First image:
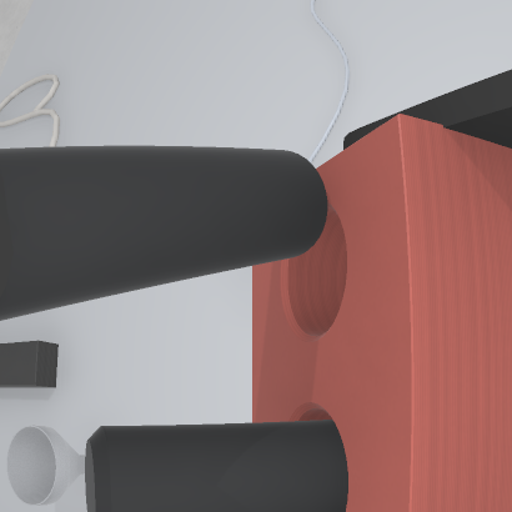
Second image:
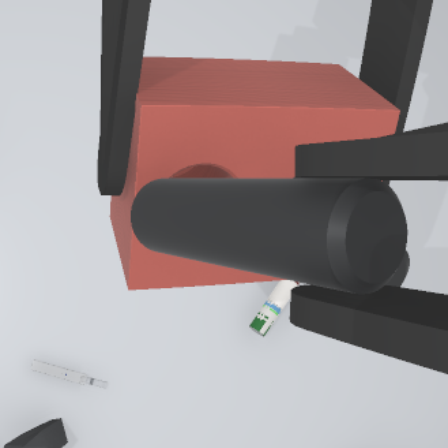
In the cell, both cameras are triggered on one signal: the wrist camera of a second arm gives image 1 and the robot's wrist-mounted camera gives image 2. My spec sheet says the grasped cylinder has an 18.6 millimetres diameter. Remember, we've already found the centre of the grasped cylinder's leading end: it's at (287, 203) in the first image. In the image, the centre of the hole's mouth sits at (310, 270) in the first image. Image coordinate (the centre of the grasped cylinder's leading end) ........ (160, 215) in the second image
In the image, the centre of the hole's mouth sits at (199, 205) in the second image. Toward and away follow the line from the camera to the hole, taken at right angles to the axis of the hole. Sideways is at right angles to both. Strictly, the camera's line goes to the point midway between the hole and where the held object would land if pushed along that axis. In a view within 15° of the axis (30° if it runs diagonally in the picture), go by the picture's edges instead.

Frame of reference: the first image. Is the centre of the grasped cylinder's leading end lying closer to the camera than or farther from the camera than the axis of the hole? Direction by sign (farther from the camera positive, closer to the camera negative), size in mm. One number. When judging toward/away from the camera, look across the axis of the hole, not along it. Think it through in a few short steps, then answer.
The first image: tip at (287, 203), hole at (310, 270)
The second image: tip at (160, 215), hole at (199, 205)
Let g be the gap along the axis, d the offset away from the first image's camera, and s the offset downward in the first image
s ≈ -10.9 mm
In the first image it looks 4.6 mm out along the axis: 0.89 g + 0.46 d + 0.03 s = 4.6
In the second image it looks -10.0 mm across the axis (right is positive): -0.69 d + 0.72 s = -10.0
Solving: g = 3.9 mm, d = 3.1 mm
=> 3.1
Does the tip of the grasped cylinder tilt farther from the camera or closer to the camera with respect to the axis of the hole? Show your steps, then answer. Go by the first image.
If it were straight, the grasped cylinder would be seen about 66° from end-on
It's seen about 35° from end-on
Its rear end leans 66 - 35 = 31° closer to the camera, so its tip points farther from the camera
=> farther
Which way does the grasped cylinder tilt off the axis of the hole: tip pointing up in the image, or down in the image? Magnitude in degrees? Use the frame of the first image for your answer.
up, 8°
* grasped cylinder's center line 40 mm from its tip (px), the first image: (97, 221)
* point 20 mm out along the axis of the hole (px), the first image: (197, 262)
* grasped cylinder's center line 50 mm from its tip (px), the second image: (284, 228)
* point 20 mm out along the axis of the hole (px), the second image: (220, 248)
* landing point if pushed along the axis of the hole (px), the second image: (157, 207)
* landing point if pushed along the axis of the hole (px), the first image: (308, 206)
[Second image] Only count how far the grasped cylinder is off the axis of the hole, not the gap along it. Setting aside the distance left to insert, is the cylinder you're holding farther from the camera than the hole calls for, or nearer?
Nearer
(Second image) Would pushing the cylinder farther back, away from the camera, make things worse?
No
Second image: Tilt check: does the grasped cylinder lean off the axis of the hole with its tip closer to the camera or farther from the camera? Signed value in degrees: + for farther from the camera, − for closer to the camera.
19
